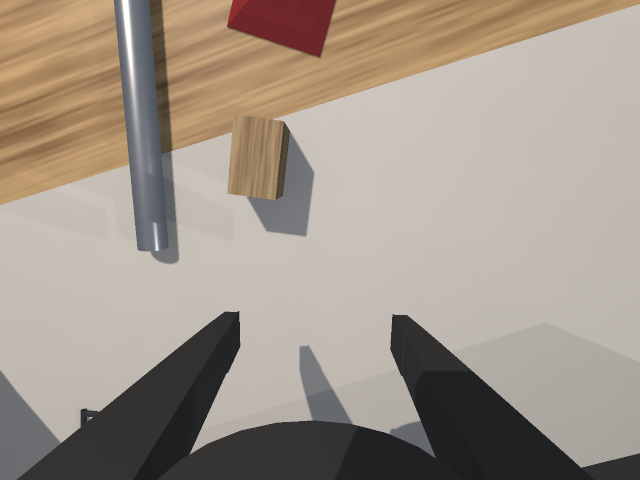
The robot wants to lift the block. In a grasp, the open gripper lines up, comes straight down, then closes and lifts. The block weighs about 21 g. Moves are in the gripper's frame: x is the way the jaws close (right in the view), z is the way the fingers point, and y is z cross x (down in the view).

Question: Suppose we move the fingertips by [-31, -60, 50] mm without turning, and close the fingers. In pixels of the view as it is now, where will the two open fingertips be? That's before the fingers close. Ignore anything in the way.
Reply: [203, 187] and [323, 189]

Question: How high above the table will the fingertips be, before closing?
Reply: 20 mm

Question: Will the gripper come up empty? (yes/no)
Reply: no
